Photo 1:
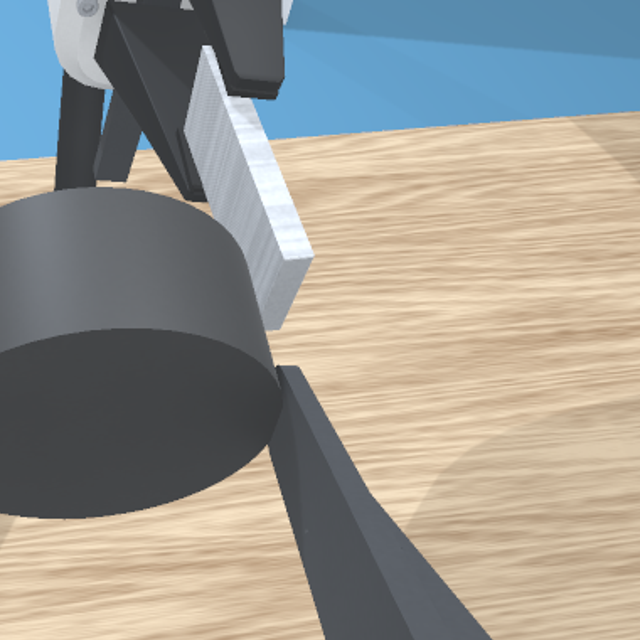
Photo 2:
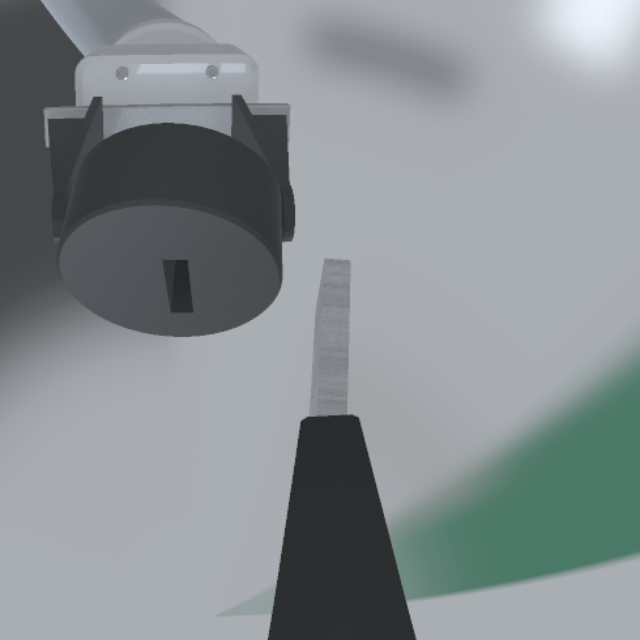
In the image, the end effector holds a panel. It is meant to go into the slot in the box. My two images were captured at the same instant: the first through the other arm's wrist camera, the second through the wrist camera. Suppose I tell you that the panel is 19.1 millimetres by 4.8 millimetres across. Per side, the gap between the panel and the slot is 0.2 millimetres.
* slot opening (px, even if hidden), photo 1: (96,294)
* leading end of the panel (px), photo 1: (282,297)
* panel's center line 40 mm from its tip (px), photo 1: (216,119)
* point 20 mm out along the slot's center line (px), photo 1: (82,191)
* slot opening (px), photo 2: (178,287)
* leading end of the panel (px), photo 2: (332,287)
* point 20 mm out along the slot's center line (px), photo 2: (171,371)
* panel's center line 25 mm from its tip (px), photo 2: (327,405)
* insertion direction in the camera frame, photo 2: [-0.03, -0.76, 0.65]
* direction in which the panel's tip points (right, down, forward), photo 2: [0.06, -0.78, 0.62]
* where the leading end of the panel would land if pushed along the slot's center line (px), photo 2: (330,261)
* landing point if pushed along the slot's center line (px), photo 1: (291,328)

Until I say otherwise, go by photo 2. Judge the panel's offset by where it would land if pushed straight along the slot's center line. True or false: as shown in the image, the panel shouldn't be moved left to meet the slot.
False

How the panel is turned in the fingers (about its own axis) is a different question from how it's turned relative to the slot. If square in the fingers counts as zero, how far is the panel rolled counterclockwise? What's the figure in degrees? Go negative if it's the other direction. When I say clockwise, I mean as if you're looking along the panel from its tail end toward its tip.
-7

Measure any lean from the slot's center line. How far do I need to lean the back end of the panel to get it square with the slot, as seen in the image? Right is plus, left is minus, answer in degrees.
5°

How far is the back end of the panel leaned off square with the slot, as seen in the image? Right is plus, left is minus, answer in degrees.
-5°

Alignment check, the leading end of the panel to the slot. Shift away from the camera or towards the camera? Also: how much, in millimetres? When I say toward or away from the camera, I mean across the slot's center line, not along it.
away, 9.9 mm

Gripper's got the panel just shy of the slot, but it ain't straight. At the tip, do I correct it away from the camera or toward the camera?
Away

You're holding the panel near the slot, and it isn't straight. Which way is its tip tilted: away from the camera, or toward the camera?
toward
